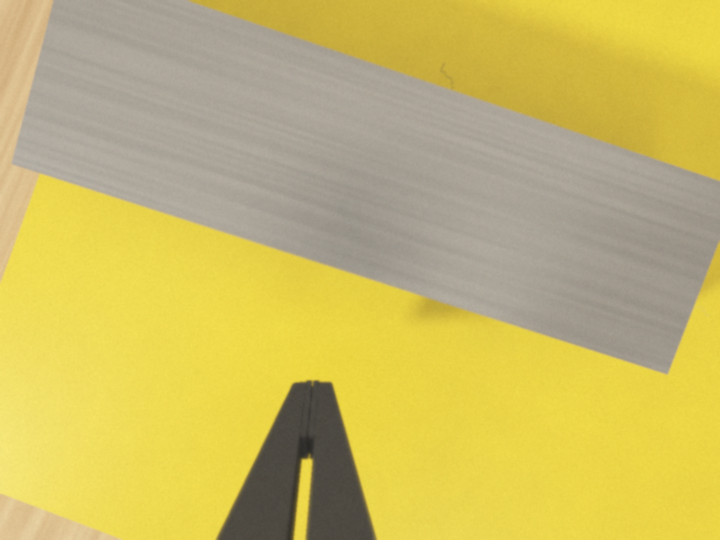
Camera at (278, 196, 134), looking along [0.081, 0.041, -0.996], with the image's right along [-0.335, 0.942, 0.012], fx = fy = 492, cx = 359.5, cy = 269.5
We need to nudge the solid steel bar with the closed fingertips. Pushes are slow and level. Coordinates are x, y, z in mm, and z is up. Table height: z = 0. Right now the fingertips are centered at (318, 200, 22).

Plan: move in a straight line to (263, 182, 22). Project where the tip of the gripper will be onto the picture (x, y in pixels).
(316, 140)

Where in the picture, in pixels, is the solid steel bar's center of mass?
(376, 181)

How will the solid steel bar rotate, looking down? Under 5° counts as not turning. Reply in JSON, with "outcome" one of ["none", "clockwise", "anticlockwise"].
{"outcome": "clockwise"}
